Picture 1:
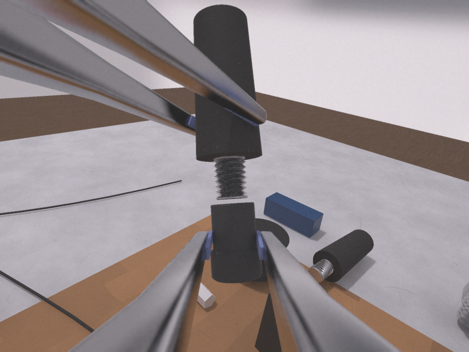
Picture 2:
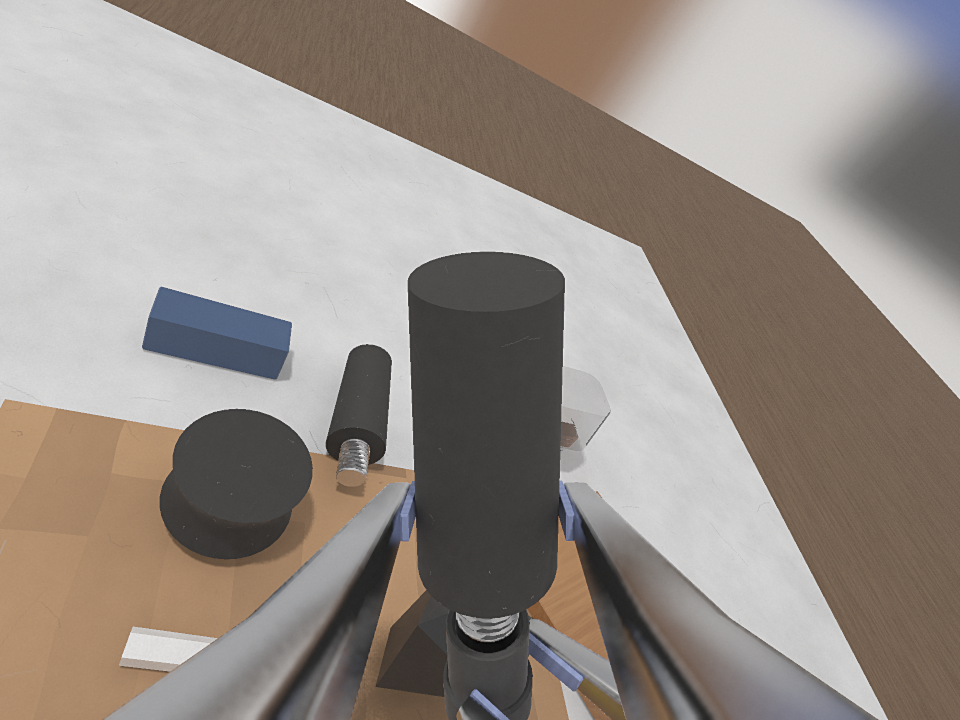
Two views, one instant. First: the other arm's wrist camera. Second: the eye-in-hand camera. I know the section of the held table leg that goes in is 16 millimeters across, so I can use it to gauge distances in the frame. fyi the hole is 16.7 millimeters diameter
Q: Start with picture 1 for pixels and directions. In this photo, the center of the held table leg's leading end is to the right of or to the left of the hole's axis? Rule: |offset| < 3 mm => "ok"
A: ok
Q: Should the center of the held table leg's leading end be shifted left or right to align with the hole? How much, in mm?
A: 0 mm
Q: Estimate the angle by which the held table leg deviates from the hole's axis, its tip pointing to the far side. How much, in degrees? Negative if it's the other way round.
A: 0
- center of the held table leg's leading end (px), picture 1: (232, 199)
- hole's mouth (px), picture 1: (232, 203)
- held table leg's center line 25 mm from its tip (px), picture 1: (228, 148)
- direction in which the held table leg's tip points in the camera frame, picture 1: [0.07, 0.99, -0.08]
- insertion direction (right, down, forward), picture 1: [0.07, 0.99, -0.08]
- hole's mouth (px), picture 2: (487, 620)
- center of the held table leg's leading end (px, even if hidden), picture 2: (487, 615)
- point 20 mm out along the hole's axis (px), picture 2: (487, 565)
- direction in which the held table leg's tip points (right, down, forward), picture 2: [0.01, 0.87, 0.50]
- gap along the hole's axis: 2 mm
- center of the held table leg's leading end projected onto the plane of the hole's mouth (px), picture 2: (487, 620)
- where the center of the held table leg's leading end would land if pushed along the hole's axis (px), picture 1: (232, 203)
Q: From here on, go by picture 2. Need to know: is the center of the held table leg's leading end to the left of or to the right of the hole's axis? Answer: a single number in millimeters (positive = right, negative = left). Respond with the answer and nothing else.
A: 0
